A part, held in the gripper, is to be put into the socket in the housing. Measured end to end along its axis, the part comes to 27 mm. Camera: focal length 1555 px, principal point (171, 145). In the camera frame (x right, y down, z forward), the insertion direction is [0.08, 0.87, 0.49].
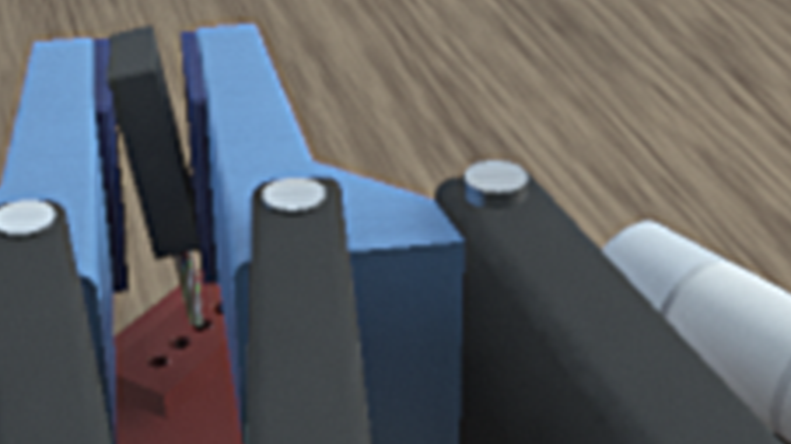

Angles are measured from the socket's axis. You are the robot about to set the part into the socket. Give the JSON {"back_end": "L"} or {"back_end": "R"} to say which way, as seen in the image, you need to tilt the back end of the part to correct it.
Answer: {"back_end": "R"}
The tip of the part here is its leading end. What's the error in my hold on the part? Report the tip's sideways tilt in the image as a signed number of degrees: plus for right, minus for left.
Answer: 8°
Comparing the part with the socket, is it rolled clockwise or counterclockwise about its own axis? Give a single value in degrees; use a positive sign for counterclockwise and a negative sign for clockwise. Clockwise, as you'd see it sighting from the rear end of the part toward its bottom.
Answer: 41
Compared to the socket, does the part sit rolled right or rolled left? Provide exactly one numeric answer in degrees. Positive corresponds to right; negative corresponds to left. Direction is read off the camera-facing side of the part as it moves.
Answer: 41
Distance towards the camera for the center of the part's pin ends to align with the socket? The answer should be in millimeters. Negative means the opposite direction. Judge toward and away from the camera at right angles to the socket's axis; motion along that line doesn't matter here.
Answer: 1
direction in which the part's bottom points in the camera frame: [0.23, 0.91, 0.34]
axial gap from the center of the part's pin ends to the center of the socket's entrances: 4 mm
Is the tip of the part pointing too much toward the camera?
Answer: Yes
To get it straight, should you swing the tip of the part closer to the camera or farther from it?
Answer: farther
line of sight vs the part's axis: 65°
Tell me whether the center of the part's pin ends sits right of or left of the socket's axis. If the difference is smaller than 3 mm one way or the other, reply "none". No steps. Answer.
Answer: none
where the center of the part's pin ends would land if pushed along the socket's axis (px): (197, 329)
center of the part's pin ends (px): (194, 298)
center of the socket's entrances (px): (190, 333)
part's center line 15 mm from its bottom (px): (159, 162)
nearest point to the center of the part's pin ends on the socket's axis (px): (187, 303)
